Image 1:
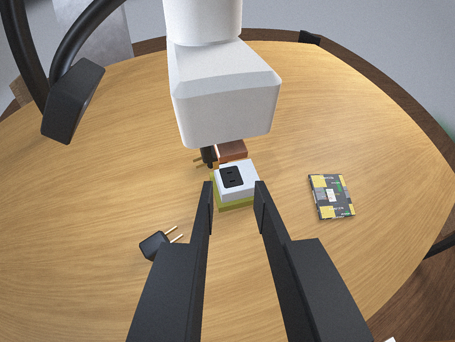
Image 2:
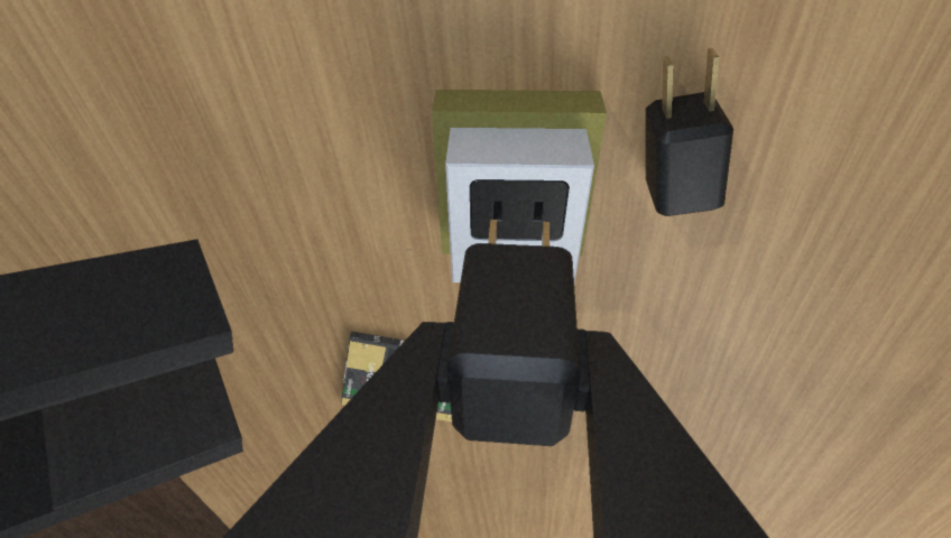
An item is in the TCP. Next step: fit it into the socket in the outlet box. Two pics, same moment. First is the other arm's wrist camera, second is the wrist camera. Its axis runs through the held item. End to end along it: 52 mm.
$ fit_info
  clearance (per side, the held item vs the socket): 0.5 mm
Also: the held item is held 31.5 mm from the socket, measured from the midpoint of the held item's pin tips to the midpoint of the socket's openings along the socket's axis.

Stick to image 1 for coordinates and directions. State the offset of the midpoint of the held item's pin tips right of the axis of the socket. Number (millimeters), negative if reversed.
-18.5

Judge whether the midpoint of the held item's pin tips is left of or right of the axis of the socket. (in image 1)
Left

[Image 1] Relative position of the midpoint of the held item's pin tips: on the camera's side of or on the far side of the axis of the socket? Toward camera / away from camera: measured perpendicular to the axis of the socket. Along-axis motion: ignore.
Camera's side

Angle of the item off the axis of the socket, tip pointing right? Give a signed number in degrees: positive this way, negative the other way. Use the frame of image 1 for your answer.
0.8

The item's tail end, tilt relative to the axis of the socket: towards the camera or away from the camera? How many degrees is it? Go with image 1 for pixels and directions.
Towards, 3.4°

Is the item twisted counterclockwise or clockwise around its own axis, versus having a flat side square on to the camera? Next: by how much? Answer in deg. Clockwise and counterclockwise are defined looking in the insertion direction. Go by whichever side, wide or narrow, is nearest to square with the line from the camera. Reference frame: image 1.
Counterclockwise, 9.5°
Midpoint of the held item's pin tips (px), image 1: [214, 164]
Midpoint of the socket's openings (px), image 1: [231, 176]
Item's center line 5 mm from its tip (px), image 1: [214, 161]
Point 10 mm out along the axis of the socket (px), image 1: [231, 171]
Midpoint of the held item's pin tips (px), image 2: [519, 229]
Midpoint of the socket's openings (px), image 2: [517, 211]
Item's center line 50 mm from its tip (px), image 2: [511, 405]
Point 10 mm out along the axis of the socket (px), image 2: [518, 232]
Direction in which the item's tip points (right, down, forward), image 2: [0.09, -0.66, 0.75]
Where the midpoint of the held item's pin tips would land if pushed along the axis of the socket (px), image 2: [516, 159]
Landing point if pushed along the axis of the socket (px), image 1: [215, 180]
